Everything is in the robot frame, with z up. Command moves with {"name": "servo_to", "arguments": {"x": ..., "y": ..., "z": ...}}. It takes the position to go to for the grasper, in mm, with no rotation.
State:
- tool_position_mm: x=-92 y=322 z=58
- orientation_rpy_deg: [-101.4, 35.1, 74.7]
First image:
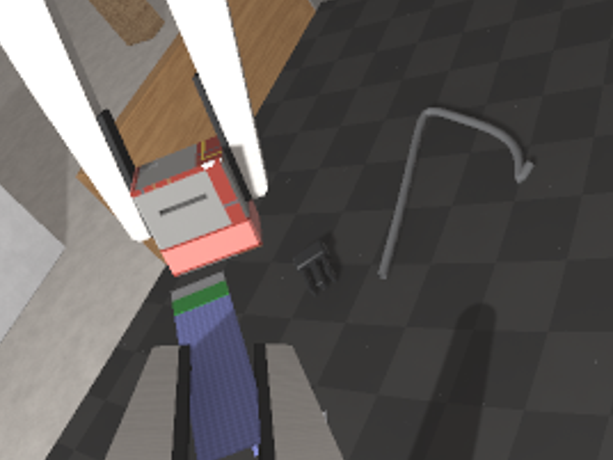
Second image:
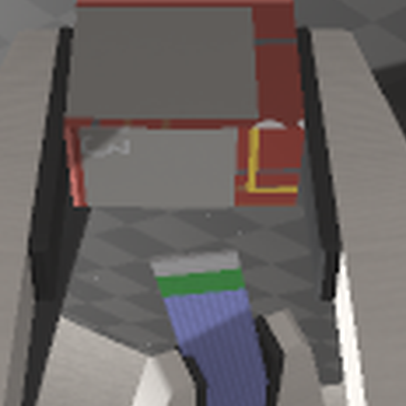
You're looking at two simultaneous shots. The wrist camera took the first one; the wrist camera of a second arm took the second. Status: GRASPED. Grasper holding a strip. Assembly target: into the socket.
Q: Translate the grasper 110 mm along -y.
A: {"name": "servo_to", "arguments": {"x": -92, "y": 212, "z": 58}}
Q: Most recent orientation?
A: [-101.4, 35.1, 74.7]
